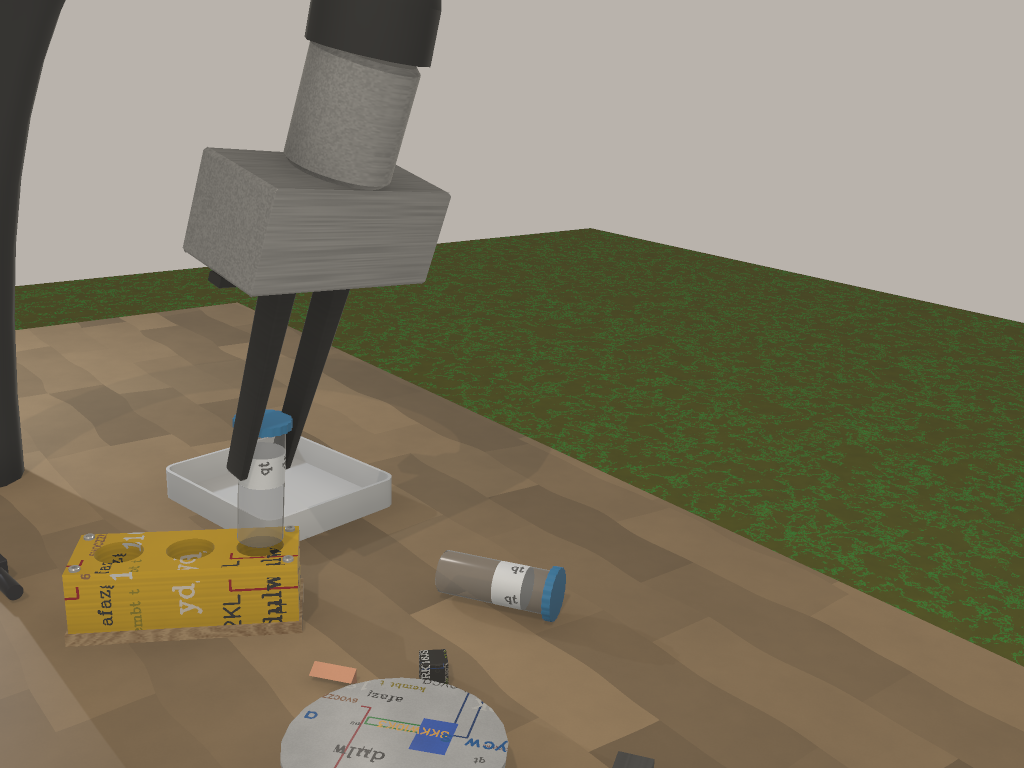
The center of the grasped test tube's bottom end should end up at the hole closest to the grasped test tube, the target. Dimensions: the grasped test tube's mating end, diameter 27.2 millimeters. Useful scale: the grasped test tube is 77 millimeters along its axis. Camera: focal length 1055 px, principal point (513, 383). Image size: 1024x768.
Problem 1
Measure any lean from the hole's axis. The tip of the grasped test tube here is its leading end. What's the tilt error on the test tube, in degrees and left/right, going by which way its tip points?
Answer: 3° left
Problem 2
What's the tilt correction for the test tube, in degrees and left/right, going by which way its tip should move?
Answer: 3° right
